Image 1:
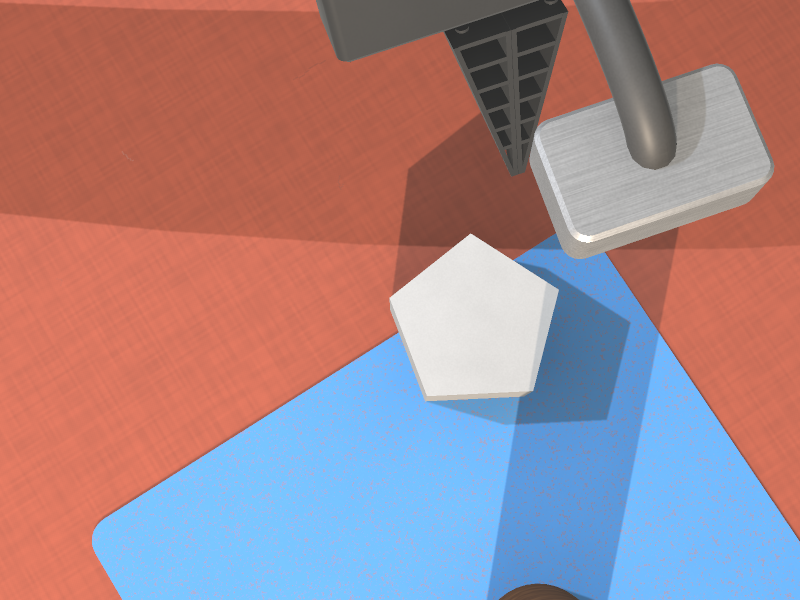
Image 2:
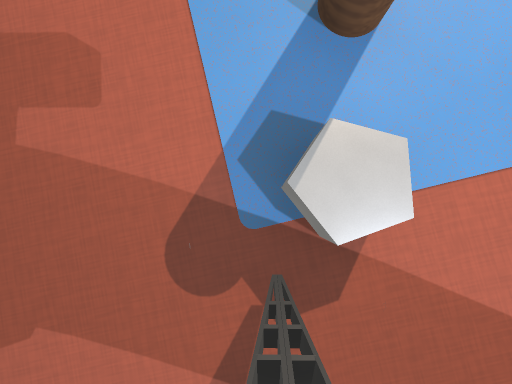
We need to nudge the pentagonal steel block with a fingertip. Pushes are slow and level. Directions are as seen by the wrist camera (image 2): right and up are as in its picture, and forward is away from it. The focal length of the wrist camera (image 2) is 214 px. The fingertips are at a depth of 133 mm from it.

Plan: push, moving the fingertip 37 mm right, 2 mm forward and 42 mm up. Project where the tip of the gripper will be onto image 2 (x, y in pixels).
(335, 210)

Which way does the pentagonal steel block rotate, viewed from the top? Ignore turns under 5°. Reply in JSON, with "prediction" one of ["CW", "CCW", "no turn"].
{"prediction": "CCW"}

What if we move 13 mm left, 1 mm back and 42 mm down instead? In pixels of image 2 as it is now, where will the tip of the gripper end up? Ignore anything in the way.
(256, 346)
